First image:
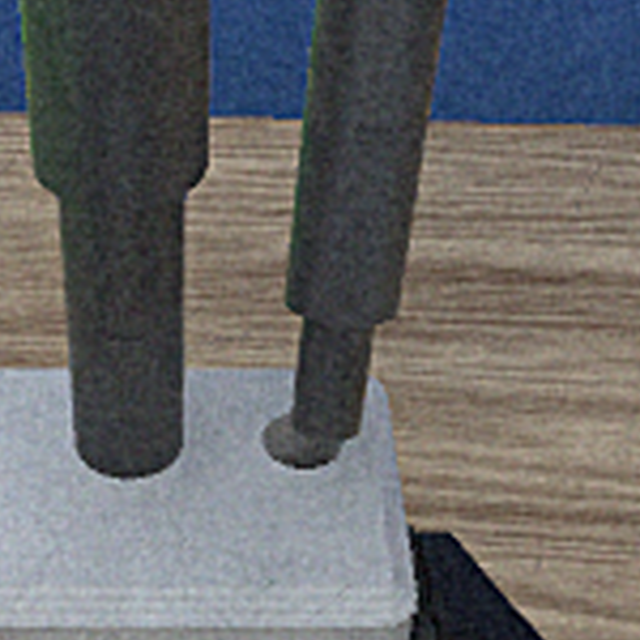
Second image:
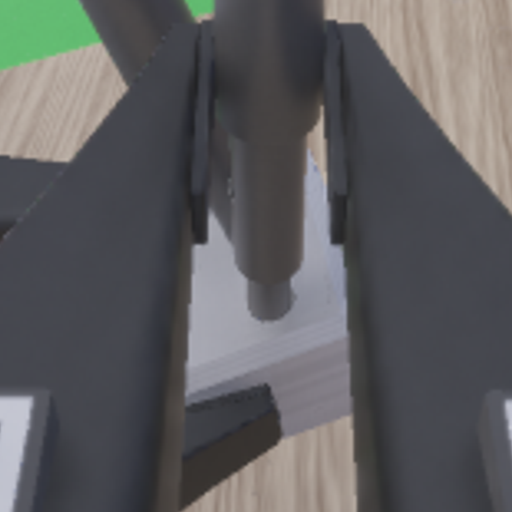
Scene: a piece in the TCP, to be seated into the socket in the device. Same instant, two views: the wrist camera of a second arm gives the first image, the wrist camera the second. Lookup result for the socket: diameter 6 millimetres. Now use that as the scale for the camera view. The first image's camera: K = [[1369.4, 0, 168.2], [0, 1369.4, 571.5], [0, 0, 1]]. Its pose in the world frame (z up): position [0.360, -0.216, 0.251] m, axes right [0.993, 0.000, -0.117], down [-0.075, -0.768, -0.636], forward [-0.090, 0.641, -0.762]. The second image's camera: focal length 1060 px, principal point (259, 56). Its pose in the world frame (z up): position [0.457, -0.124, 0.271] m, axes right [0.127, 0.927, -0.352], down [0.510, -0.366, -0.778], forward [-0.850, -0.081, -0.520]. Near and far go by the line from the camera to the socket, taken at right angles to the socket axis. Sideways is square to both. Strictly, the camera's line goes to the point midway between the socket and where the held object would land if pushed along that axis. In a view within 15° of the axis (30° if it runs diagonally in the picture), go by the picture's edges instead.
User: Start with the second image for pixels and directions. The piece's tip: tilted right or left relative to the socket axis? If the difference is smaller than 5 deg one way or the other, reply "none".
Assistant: left
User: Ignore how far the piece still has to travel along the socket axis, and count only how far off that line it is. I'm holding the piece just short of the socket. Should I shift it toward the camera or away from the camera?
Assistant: I should shift it away from the camera.
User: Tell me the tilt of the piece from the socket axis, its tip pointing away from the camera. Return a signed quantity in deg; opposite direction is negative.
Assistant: 8.0
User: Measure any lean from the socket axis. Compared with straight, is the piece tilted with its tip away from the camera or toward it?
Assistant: It's tilted with its tip away from the camera.
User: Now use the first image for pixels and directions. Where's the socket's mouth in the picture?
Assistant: (302, 440)
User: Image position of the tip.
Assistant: (325, 426)
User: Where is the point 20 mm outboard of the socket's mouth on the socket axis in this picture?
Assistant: (326, 211)
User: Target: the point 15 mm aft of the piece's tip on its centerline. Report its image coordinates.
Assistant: (351, 223)
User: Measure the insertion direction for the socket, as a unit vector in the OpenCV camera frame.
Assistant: [0.00, 0.64, 0.77]
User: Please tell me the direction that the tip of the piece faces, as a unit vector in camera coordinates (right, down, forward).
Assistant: [-0.06, 0.85, 0.52]
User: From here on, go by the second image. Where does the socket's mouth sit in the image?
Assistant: (272, 301)
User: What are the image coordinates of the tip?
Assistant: (268, 304)
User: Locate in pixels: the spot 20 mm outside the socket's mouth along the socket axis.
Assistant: (214, 199)
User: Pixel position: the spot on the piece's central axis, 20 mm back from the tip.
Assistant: (268, 194)
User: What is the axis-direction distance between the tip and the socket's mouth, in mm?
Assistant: 2
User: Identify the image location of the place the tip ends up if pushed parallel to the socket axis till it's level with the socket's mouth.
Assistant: (272, 311)
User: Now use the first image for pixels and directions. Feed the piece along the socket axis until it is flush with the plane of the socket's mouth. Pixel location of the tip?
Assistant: (323, 442)
